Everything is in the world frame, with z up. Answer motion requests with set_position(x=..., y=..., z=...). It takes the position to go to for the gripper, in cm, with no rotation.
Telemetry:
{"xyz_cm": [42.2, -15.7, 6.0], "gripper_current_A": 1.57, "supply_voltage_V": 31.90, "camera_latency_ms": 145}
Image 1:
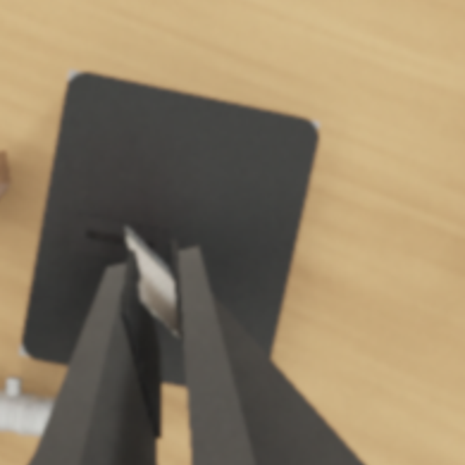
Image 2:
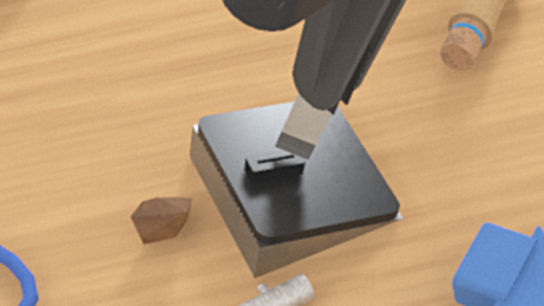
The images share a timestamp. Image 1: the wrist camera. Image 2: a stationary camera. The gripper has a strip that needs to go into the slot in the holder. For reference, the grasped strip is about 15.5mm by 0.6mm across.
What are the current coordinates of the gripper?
[42.2, -15.7, 6.0]

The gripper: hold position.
set_position(x=42.2, y=-15.7, z=6.0)
